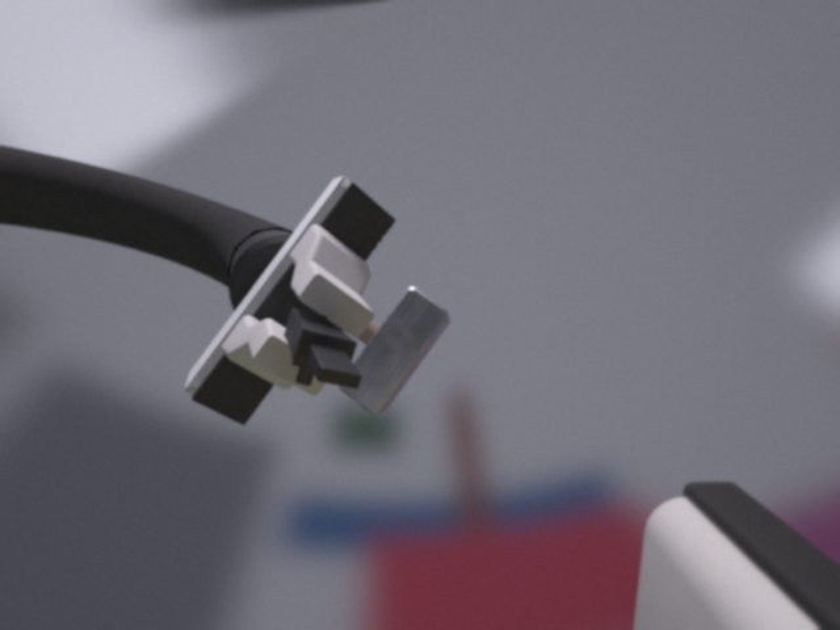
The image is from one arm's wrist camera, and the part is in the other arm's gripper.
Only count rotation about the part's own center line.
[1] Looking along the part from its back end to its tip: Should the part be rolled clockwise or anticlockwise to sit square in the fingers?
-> Anticlockwise
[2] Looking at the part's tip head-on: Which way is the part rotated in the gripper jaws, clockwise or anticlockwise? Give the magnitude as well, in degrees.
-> Anticlockwise, 19 deg
